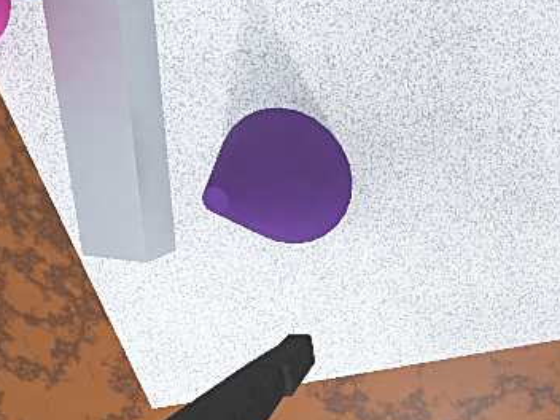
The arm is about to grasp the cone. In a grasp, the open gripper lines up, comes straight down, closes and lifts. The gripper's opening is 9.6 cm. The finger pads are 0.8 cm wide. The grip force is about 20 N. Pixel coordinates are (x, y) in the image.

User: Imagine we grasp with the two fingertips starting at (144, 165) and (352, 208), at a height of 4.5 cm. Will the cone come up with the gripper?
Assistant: Yes
